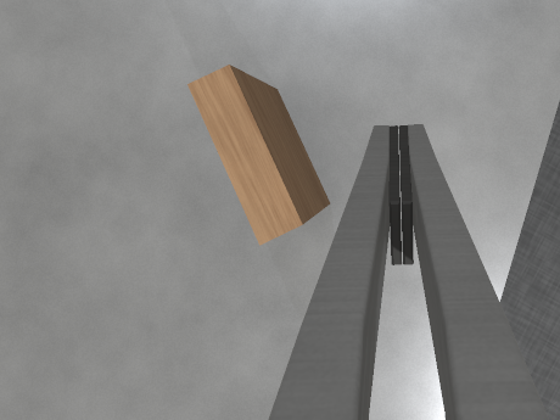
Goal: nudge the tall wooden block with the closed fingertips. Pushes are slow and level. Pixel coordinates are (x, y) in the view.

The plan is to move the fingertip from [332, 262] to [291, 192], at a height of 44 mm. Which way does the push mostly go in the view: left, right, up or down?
up

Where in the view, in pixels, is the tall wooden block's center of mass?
[270, 153]

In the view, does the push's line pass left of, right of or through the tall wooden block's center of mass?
Through it

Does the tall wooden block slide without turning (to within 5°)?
Yes.
